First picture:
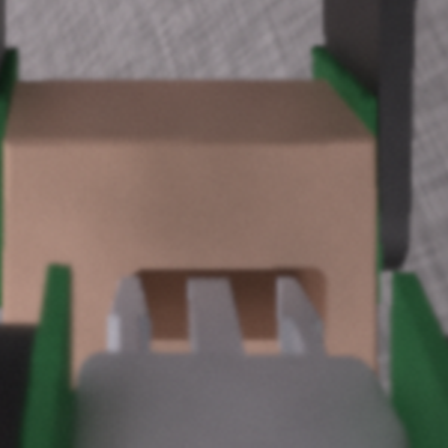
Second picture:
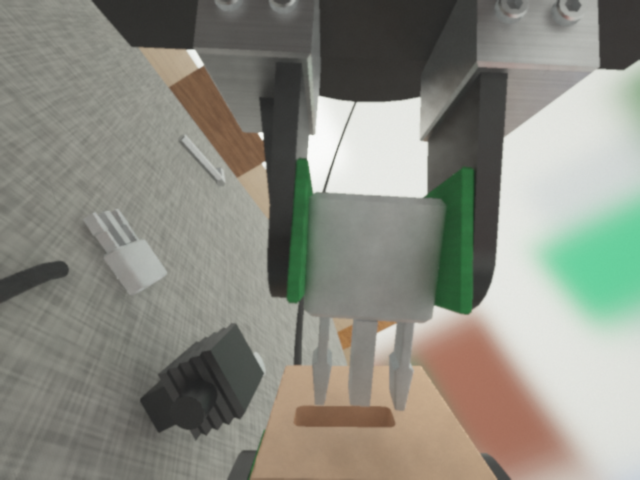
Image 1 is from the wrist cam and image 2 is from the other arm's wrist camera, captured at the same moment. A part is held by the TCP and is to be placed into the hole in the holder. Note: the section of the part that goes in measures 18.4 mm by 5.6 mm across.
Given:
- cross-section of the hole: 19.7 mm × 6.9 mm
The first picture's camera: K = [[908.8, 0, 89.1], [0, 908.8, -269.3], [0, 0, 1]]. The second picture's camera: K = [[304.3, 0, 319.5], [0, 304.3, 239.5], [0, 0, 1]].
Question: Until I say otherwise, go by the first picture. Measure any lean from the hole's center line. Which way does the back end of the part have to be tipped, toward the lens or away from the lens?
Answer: Away from the lens
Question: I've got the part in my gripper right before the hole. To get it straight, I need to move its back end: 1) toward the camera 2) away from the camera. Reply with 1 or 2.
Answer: 2
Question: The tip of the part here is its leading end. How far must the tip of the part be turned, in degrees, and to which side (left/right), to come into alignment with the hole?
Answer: 2 degrees, left
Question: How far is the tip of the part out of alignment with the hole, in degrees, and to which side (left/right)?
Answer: 2 degrees, right
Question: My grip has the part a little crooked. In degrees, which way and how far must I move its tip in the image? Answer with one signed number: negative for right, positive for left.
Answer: 2°
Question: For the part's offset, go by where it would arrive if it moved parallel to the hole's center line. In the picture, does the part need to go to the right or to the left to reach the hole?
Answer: It needs to go to the right.
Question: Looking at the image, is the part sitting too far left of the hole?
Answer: Yes
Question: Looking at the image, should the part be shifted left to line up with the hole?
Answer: No
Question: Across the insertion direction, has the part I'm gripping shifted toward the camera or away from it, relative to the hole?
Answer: It has shifted toward the camera.
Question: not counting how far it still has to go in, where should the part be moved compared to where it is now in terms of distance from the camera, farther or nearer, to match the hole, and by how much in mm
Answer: farther, 2.9 mm
